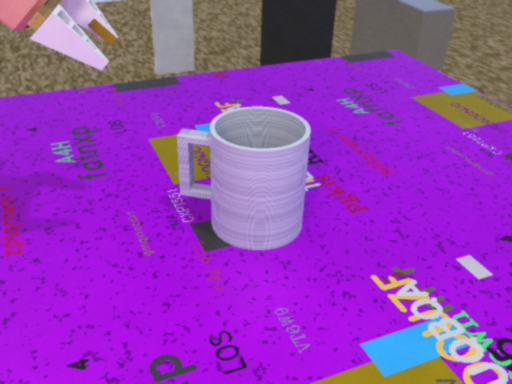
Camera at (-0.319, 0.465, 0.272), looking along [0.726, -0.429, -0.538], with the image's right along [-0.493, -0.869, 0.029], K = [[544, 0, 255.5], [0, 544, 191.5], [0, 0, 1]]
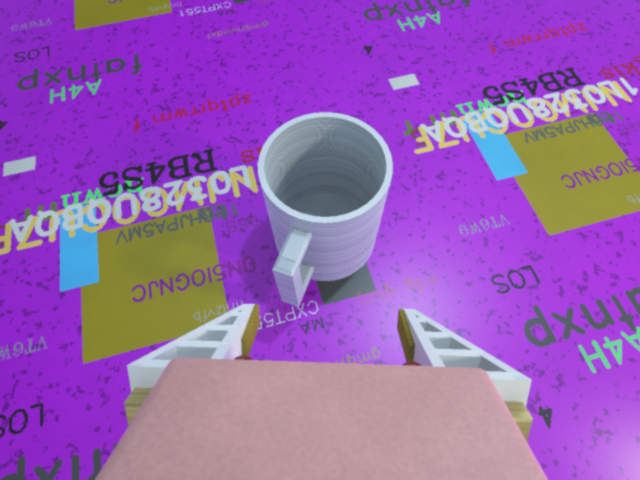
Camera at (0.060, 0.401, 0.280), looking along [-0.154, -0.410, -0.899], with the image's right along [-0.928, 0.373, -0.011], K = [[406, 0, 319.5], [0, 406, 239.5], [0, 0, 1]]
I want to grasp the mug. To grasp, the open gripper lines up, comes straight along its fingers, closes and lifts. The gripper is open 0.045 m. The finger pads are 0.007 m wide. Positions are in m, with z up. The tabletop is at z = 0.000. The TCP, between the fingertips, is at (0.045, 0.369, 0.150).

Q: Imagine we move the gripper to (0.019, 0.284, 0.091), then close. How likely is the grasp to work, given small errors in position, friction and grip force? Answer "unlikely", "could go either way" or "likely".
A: unlikely

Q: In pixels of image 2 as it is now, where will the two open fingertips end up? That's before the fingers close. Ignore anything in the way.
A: (272, 186) and (354, 188)

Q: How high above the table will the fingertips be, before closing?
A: 0.091 m

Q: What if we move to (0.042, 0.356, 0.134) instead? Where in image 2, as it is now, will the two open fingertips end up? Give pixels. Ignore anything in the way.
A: (262, 290) and (382, 294)

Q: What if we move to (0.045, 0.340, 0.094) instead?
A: (258, 291) and (351, 294)

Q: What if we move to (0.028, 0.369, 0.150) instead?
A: (307, 295) and (442, 299)
